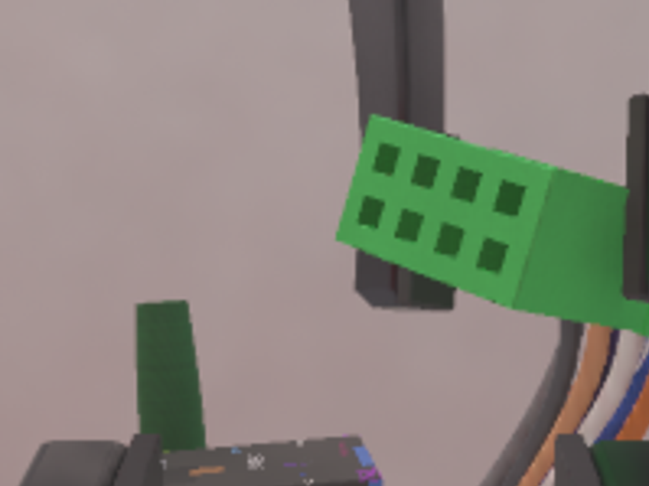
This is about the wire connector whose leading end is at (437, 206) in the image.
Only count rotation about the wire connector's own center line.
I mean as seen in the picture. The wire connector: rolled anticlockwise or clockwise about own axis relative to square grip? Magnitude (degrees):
18.1° clockwise

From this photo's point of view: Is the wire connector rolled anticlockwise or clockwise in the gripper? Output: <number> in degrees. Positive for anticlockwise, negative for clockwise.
-18.1
